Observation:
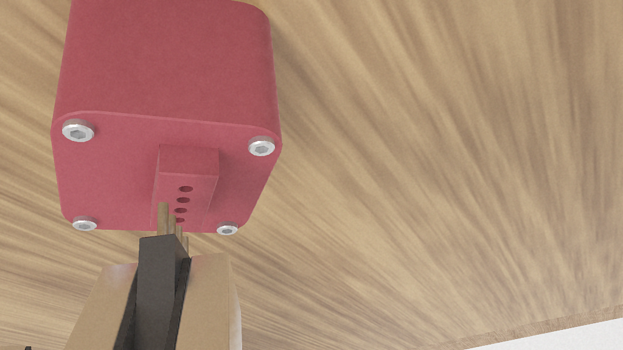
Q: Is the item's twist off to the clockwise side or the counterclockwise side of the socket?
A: counterclockwise
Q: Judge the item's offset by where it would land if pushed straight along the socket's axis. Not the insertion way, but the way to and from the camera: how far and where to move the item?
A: 15.3 mm farther from the camera
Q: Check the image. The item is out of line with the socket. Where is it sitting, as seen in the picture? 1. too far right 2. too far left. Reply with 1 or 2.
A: 2
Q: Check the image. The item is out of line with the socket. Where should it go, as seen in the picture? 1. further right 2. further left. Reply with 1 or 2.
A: 1
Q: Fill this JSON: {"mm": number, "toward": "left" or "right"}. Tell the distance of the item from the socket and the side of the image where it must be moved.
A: {"mm": 1.6, "toward": "right"}
